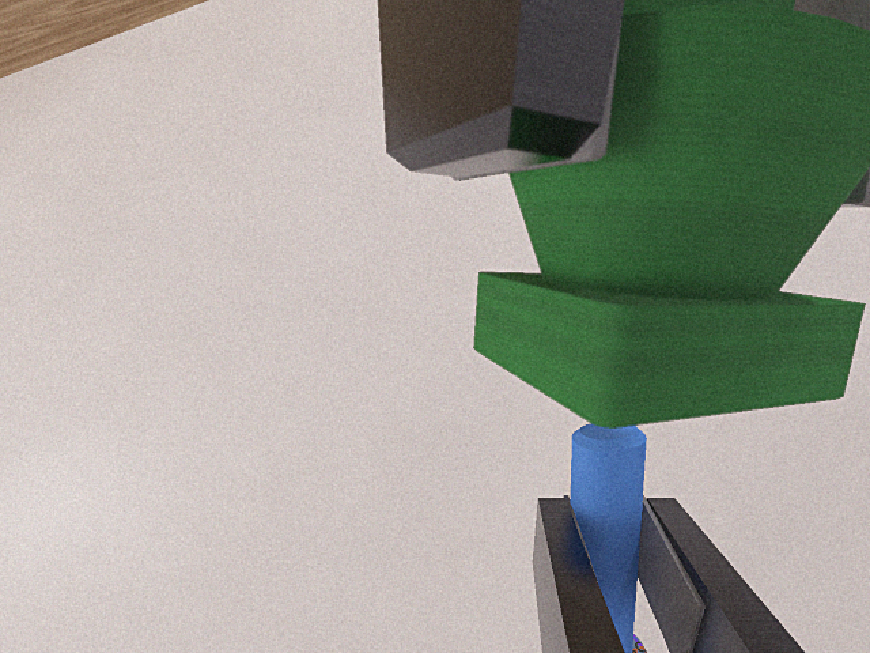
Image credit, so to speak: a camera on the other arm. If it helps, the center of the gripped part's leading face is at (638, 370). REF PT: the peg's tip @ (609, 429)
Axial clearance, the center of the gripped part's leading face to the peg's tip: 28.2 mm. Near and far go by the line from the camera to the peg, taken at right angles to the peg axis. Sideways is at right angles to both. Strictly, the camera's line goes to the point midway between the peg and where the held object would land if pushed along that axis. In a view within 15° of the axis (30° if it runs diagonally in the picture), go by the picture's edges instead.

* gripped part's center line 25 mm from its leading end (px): (679, 83)
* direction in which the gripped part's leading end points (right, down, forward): [-0.06, 0.98, 0.20]
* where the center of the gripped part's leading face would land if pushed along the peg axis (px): (623, 617)
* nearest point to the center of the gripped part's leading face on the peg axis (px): (615, 290)
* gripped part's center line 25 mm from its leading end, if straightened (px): (656, 79)
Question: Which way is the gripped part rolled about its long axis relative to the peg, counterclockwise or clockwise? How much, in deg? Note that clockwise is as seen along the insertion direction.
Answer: counterclockwise, 6°
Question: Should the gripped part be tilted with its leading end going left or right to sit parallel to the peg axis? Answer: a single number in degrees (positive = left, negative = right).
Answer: -4
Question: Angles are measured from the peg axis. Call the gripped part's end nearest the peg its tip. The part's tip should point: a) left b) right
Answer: b
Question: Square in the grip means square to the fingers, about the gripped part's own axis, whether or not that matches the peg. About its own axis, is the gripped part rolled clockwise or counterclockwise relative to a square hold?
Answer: clockwise
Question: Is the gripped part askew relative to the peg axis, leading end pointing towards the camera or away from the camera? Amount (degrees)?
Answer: towards, 4°
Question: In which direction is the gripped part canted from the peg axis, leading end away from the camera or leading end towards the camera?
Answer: towards
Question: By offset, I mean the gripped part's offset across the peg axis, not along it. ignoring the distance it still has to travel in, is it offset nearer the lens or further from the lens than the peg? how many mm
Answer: nearer the lens, 45.1 mm
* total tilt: 6°
